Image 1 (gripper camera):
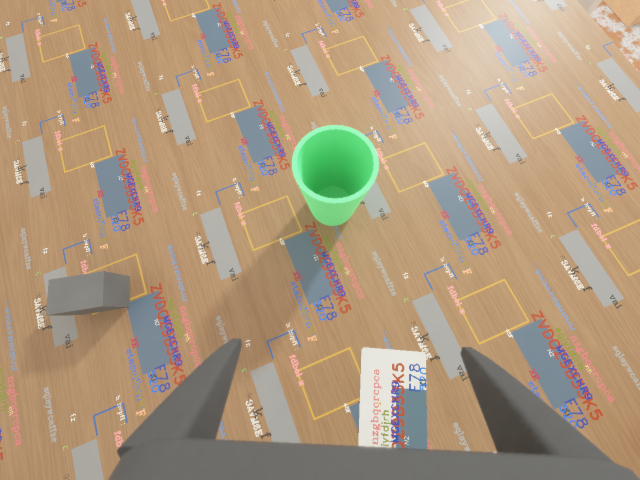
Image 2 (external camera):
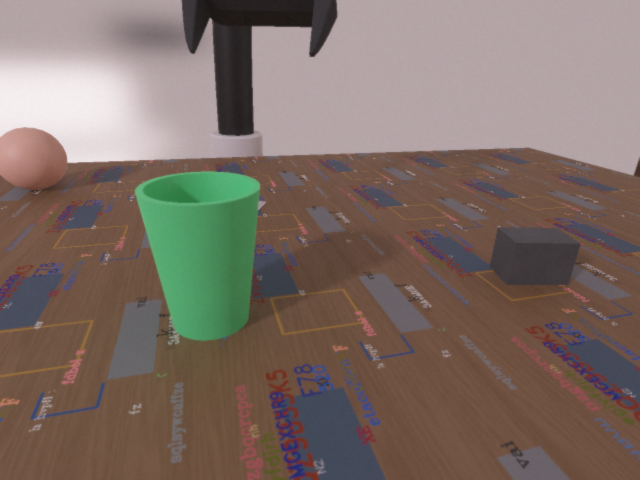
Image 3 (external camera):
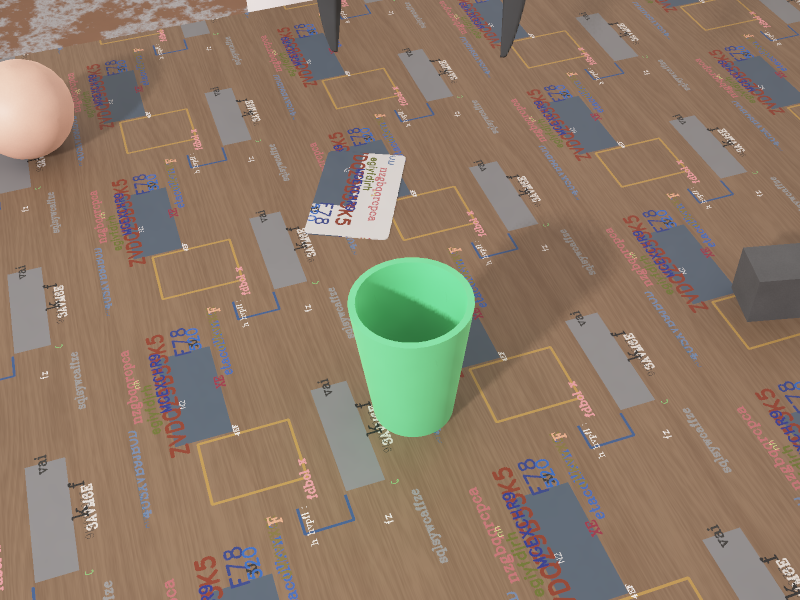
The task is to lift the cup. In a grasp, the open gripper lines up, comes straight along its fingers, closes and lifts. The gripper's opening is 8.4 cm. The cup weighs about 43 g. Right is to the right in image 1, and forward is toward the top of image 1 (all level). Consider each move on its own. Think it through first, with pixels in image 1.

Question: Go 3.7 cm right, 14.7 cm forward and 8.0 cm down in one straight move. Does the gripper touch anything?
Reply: Path of the gripper's tip: (350, 346) to (383, 135)
Height above the table: 14.3 cm to 6.3 cm
After 15.9 cm, a finger hits the cup at (323, 139).
Answer: Yes

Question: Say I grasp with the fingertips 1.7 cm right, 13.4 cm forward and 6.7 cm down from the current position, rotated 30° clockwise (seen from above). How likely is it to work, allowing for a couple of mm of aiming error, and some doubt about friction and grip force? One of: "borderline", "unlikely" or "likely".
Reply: Open fingertips: (311, 115) and (412, 167)
Their height above the table: 7.7 cm
Way in: clear.
The fingers overlap it by 0.5 cm from their tips.
They meet a corner or a slope.
That's too steep for friction to hold.
Answer: unlikely
